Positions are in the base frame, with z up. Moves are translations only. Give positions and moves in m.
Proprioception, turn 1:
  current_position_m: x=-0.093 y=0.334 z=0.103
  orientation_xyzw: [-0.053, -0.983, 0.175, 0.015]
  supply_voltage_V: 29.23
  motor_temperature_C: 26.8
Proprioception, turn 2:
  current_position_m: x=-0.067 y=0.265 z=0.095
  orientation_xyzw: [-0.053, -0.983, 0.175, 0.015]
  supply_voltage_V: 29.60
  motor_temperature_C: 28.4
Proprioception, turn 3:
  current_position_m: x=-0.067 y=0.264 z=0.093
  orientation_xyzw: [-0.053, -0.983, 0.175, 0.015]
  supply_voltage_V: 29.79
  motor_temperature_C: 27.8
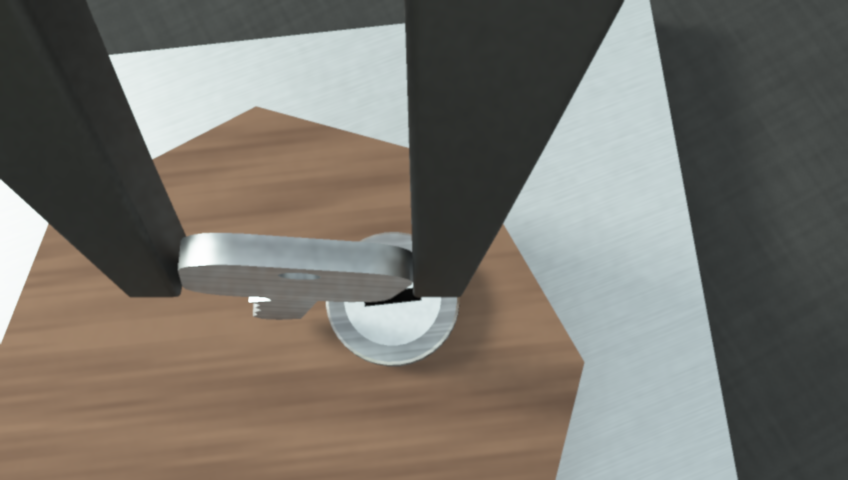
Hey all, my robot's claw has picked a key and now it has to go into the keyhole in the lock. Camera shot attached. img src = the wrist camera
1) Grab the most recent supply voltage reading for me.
29.79 V
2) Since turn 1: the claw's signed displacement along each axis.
x=0.026 y=-0.070 z=-0.010
